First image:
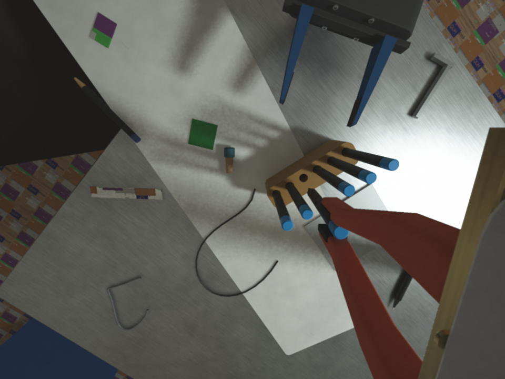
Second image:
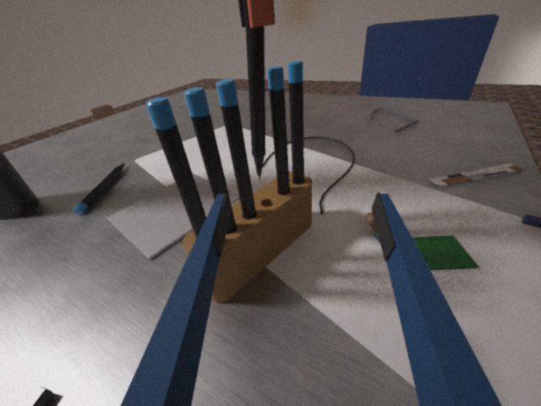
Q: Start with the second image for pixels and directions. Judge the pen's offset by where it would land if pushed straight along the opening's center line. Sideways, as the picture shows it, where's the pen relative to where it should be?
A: Too far left
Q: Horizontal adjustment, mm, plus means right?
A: 4 mm
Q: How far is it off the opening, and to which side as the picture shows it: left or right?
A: 4 mm to the left
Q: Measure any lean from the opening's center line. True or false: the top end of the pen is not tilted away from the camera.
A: True
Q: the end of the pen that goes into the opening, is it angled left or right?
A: left
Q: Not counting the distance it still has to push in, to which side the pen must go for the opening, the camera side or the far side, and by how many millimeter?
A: To the camera side, 9 mm.
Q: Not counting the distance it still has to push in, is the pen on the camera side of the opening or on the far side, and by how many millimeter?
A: On the far side, 9 mm.
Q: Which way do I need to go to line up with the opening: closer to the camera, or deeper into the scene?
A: Closer to the camera.
